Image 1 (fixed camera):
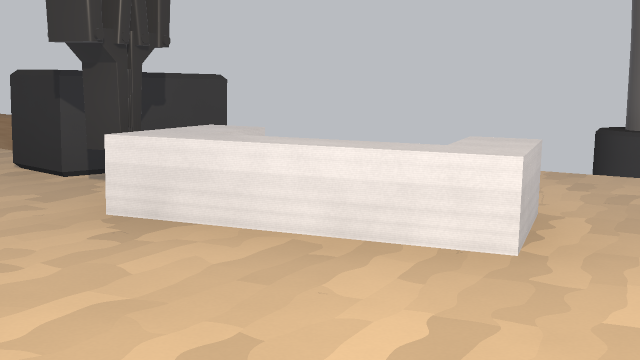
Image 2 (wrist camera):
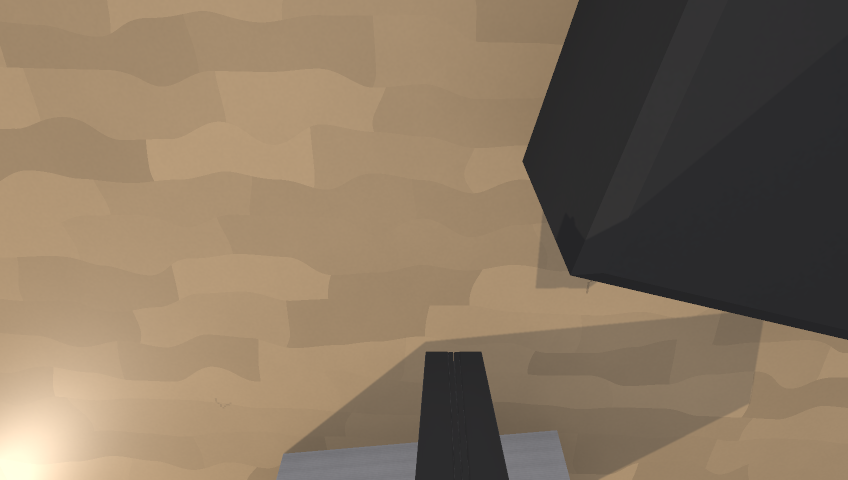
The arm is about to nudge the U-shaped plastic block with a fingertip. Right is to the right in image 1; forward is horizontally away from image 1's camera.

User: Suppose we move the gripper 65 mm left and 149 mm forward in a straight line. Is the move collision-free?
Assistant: No
